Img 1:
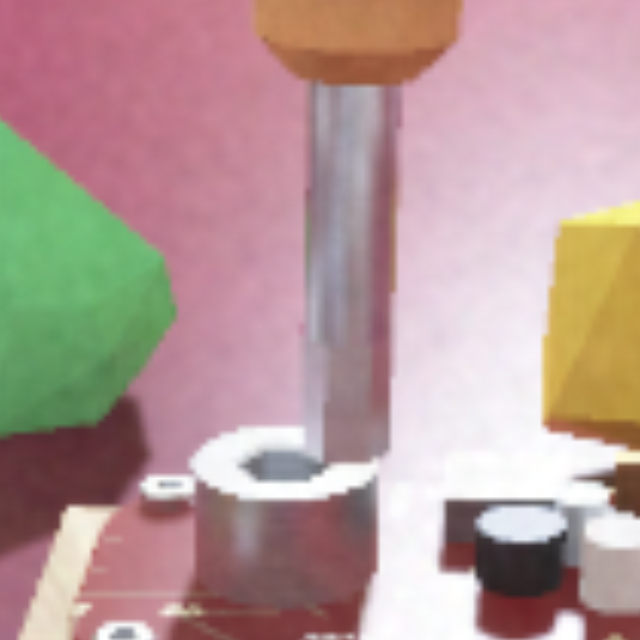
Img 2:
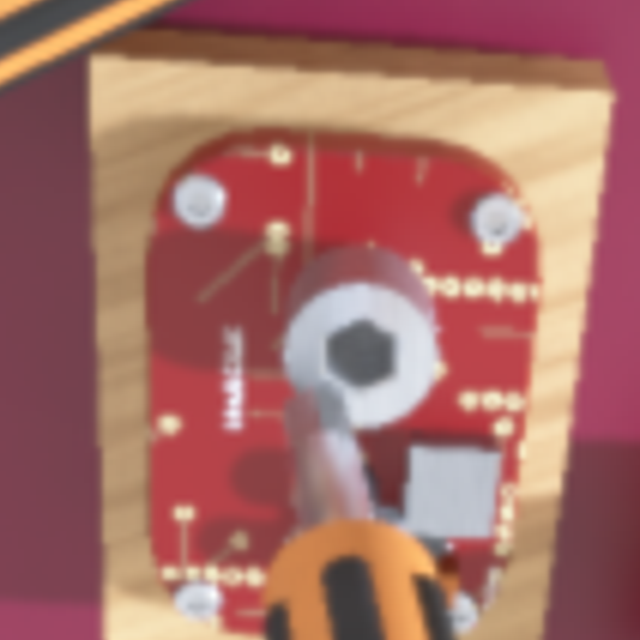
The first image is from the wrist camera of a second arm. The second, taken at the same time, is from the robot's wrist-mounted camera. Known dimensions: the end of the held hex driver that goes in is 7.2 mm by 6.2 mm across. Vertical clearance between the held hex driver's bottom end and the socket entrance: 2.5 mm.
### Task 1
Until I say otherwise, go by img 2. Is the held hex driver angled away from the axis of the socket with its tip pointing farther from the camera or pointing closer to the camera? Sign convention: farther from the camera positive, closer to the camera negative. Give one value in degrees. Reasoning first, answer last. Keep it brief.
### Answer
Tip at (314,413)
30 mm back along its center line: (346,575)
If it were straight, that would be at (312,569)
The difference has a component of 7.2 px farther from the camera
At about 9.47 px/mm, that's 7.2 / 9.47 = 0.8 mm
Its rear end leans asin(0.8 / 30) = 2° that way, so its tip points closer to the camera
=> -2

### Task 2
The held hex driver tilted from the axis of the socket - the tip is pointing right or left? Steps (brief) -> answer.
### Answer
Tip at (314,413)
30 mm back along its center line: (346,575)
If it were straight, that would be at (312,569)
The difference has a component of 34.0 px right
At about 10.97 px/mm, that's 34.0 / 10.97 = 3.1 mm
Its rear end leans asin(3.1 / 30) = 6° that way, so its tip points left
=> Left

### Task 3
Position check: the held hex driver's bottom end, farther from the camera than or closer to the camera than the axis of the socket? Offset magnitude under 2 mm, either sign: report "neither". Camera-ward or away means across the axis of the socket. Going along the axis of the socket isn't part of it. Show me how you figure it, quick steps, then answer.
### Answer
Img 2: tip at (314,413), socket at (360,357)
Img 1: tip at (344,457), socket at (285,461)
Let g be the gap along the axis, d the offset away from img 2's camera, and s the offset to the right in img 2
s ≈ -4.8 mm
In img 2 it looks 5.5 mm out along the axis: 0.44 g + 0.9 d + 0.02 s = 5.5
In img 1 it looks 0.3 mm out along the axis: 0.92 g - 0.02 d + 0.39 s = 0.3
Solving: g = 2.5 mm, d = 5.0 mm
=> Farther
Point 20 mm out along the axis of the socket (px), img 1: (282,225)
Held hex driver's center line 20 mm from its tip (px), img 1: (351,207)
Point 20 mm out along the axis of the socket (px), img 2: (363,453)
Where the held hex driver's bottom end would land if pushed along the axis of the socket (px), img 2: (314,402)
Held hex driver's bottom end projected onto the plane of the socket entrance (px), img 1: (344,485)
